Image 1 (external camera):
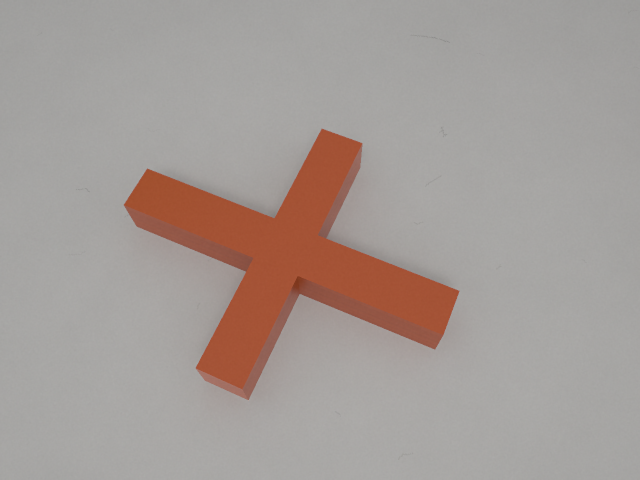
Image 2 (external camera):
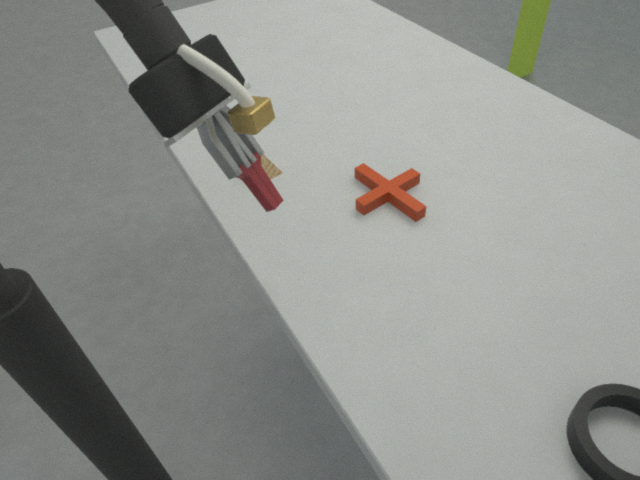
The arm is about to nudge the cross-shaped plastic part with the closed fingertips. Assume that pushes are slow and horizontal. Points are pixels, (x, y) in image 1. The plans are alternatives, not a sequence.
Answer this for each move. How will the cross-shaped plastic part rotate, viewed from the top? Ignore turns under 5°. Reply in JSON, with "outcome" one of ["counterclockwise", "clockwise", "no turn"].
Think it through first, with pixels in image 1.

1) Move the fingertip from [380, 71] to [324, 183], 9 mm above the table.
Center of mass: [287, 256]
The line of the push goes through the center of mass.
That leaves almost no lever to turn it.
Answer: {"outcome": "no turn"}

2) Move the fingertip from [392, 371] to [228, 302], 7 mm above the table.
Center of mass: [287, 256]
Looking along the push, its line passes 25 mm left of the center of mass.
Pushing on the left turns it clockwise.
Answer: {"outcome": "clockwise"}

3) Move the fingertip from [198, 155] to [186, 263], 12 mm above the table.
Center of mass: [287, 256]
Looking along the push, its line passes 38 mm right of the center of mass.
Pushing on the right turns it counterclockwise.
Answer: {"outcome": "counterclockwise"}

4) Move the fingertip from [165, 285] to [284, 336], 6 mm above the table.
Center of mass: [287, 256]
Looking along the push, its line passes 29 mm right of the center of mass.
Pushing on the right turns it counterclockwise.
Answer: {"outcome": "counterclockwise"}

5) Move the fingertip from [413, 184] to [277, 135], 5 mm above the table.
Center of mass: [287, 256]
Looking along the push, its line passes 53 mm right of the center of mass.
Pushing on the right turns it counterclockwise.
Answer: {"outcome": "counterclockwise"}
